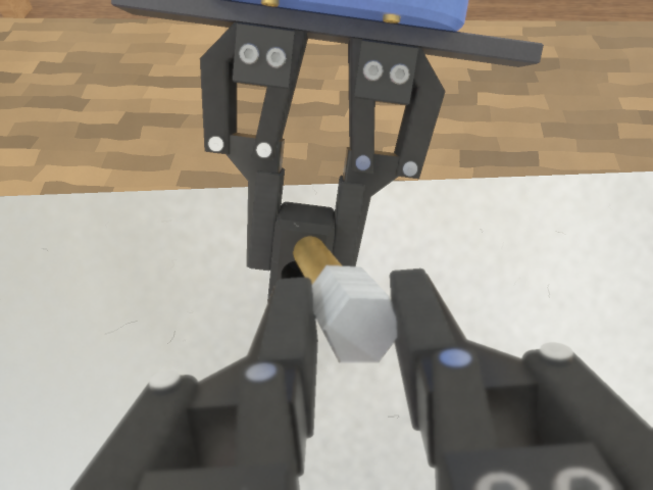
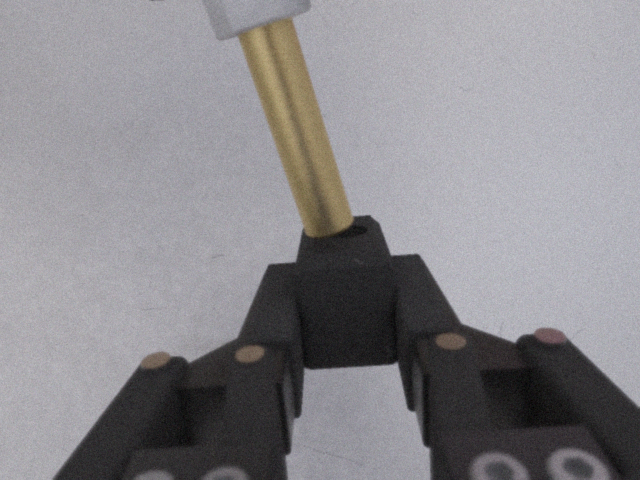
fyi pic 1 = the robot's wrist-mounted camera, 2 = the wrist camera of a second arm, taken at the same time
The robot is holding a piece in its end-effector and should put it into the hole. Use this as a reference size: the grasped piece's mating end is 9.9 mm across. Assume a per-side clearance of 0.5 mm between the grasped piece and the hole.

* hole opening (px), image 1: [297, 276]
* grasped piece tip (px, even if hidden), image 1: [308, 251]
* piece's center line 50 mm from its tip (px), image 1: [351, 312]
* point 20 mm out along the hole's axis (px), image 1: [293, 304]
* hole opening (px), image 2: [343, 231]
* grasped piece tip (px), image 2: [330, 229]
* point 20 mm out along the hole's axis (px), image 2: [336, 139]
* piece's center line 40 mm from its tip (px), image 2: [263, 21]
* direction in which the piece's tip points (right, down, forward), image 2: [0.30, 0.88, 0.36]
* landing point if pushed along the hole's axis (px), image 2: [332, 245]
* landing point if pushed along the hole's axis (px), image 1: [309, 247]
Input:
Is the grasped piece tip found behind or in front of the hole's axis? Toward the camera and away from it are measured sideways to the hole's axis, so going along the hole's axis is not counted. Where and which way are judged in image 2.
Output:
in front
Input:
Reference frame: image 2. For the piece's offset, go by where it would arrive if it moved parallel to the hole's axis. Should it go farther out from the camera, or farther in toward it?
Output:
Farther out from the camera, 10.4 mm.
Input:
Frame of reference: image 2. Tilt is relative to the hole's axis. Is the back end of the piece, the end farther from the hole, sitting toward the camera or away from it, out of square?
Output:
Toward the camera
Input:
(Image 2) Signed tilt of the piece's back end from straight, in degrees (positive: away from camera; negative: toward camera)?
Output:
-6°
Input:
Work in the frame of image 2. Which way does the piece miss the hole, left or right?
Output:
left
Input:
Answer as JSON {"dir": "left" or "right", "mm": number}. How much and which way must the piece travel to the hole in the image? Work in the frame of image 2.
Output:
{"dir": "right", "mm": 2.6}
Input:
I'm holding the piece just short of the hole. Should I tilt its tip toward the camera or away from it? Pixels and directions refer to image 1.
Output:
Toward the camera.
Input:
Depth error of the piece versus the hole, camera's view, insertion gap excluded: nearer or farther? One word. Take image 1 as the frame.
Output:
nearer
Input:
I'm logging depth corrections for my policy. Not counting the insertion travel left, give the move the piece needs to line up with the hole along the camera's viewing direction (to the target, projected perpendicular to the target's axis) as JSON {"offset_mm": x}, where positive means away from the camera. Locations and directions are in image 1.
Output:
{"offset_mm": 10.4}
